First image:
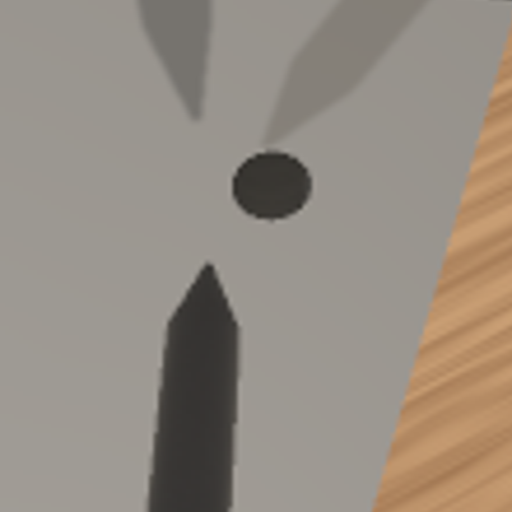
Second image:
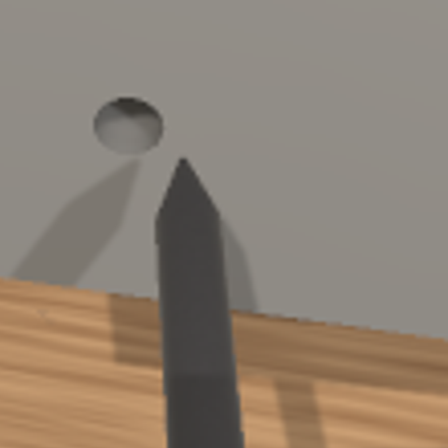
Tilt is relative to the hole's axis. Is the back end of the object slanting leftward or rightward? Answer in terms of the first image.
It slants leftward.
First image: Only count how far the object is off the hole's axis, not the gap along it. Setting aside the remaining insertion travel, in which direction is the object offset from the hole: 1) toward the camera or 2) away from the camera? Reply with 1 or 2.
2
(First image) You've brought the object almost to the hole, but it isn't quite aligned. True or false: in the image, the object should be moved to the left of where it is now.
False
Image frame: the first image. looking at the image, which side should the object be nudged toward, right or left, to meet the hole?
right
